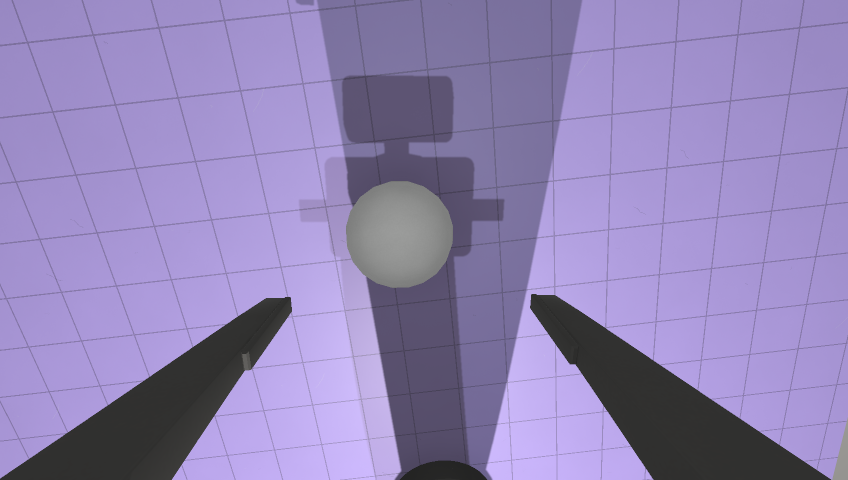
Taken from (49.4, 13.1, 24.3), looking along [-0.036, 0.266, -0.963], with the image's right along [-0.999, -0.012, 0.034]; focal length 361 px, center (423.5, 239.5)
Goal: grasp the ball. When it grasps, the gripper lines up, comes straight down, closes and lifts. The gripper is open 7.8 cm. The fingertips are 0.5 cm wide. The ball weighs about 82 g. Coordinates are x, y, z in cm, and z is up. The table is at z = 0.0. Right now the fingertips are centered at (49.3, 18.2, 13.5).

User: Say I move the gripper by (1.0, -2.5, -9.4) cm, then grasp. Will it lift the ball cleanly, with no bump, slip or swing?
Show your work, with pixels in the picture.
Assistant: Open fingertips: (323, 188) and (463, 188)
Their height above the table: 4.0 cm
Way in: clear.
The fingers overlap it by 1.0 cm from their tips.
They only catch its edge, so the first finger pushes it aside.
Answer: No

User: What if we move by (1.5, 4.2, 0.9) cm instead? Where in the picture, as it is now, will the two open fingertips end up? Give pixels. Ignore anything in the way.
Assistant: (249, 431) and (484, 426)

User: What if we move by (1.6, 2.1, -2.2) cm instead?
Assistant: (273, 328) and (469, 326)

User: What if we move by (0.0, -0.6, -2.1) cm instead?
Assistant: (308, 264) and (513, 262)

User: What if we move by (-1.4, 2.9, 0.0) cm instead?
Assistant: (338, 380) and (560, 376)

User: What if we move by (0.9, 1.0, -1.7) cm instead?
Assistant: (285, 307) and (491, 304)

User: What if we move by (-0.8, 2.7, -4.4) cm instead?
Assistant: (344, 315) and (512, 313)

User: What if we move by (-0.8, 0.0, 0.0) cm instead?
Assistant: (318, 303) and (555, 300)

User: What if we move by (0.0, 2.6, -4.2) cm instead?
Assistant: (326, 315) and (496, 313)
